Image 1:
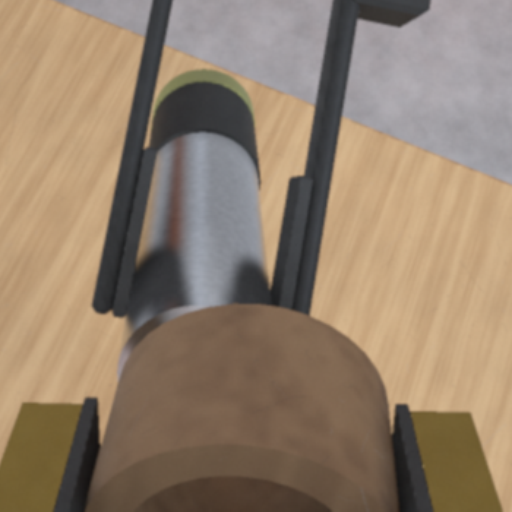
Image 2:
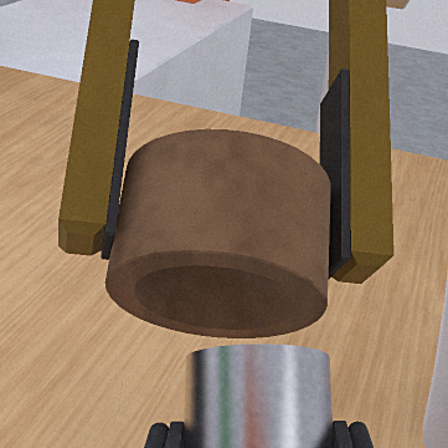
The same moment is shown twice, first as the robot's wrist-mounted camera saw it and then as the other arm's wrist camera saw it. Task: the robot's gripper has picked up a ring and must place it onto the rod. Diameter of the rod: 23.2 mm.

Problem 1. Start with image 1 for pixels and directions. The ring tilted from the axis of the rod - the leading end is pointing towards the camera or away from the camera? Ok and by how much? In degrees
6.5° towards
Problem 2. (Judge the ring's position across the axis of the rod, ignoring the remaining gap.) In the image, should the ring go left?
Yes
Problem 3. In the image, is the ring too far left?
No
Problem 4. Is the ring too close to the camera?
Yes.
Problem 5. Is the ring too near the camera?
Yes
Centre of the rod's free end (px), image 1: (198, 373)
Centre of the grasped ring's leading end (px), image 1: (251, 407)
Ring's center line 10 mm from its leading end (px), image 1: (246, 471)
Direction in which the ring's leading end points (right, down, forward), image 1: [0.07, -0.45, 0.89]
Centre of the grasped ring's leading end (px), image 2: (215, 300)
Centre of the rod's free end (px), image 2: (257, 358)
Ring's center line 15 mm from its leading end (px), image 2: (224, 216)
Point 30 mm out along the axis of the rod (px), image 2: (256, 183)
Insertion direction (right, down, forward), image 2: [0.00, 0.89, -0.46]
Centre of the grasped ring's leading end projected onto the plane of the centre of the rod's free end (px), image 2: (214, 355)
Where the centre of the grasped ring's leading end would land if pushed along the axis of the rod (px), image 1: (249, 364)
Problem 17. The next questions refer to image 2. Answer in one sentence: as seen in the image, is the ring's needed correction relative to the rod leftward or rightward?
Its needed correction is rightward.
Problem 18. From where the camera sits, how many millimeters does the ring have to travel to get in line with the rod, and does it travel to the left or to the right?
7 mm, to the right
